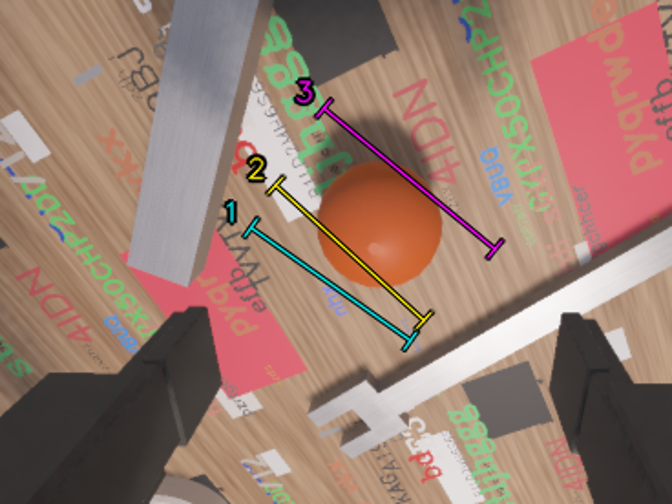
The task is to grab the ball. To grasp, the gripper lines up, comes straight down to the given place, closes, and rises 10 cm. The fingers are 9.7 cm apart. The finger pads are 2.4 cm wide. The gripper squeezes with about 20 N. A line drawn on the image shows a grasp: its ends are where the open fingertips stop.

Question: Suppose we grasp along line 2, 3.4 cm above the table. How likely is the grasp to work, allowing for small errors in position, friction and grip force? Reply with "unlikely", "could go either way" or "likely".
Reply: likely
